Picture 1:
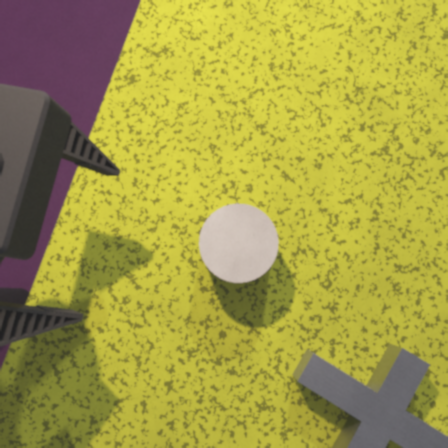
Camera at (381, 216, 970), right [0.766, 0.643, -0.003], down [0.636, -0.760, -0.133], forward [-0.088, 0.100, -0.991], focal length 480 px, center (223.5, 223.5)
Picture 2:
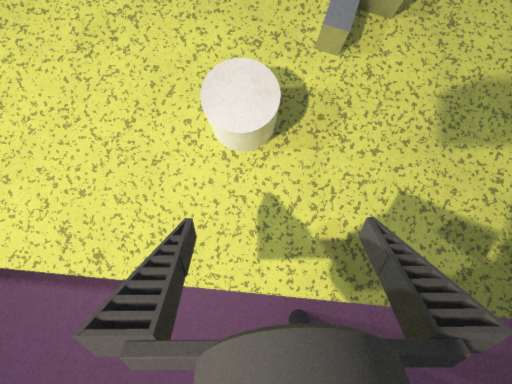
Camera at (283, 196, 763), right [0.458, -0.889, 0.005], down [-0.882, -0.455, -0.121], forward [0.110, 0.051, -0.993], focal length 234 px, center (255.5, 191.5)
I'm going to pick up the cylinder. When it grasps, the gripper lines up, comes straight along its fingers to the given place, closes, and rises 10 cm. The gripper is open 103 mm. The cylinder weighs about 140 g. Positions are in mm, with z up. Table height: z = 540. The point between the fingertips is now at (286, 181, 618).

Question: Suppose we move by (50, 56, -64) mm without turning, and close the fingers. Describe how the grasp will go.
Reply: A finger catches its edge, and pushes it aside.

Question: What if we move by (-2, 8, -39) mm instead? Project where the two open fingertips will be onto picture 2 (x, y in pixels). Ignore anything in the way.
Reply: (197, 223) and (328, 222)

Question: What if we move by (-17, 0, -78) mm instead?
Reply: (207, 241) and (317, 240)

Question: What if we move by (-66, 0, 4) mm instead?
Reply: (136, 332) and (318, 331)

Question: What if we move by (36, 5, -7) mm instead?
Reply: (217, 175) and (373, 174)
